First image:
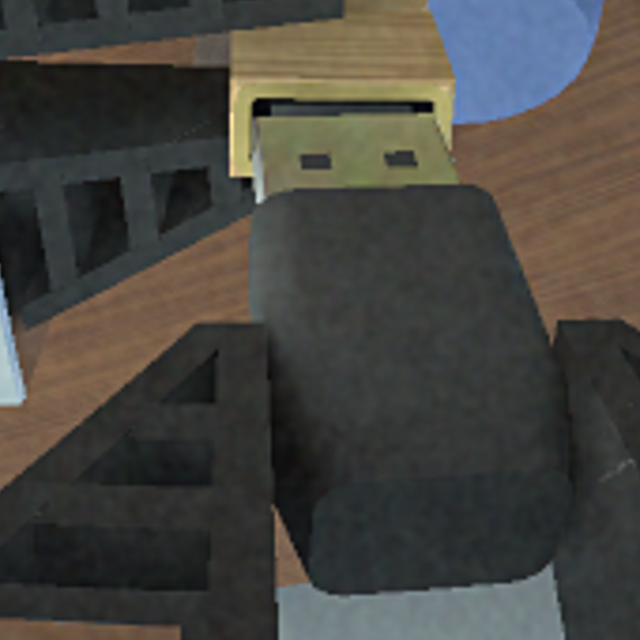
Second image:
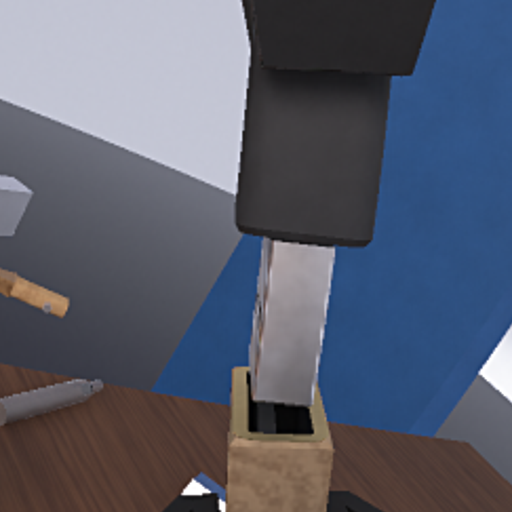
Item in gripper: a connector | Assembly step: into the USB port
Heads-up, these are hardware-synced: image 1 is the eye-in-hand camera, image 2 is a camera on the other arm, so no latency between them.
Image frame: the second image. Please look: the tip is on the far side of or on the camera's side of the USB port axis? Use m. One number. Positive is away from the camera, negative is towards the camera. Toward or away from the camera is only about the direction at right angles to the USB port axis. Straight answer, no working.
0.000
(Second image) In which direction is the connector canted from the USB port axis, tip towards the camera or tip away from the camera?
Towards
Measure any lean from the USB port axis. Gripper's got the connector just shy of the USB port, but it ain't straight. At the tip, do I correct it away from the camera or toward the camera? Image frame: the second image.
Away
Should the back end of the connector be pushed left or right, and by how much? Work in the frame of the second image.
Left, 4°
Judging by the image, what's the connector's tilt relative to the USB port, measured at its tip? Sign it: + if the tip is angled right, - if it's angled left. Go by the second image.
-4°
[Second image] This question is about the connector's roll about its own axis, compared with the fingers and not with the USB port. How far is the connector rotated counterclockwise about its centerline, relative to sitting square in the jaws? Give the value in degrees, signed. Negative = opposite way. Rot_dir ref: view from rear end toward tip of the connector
0
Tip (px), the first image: (343, 143)
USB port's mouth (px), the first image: (342, 132)
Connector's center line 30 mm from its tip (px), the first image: (425, 474)
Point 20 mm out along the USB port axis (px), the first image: (367, 300)
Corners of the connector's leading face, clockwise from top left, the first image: (253, 115), (435, 111), (429, 168), (252, 173)
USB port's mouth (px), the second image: (277, 400)
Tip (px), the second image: (277, 379)
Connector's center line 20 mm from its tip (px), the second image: (309, 126)
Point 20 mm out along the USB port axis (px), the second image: (291, 149)
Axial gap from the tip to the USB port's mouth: 0.002 m
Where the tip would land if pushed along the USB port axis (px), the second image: (276, 400)
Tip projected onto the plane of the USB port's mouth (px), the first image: (341, 130)
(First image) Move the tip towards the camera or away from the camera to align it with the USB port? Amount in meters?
0.000 m
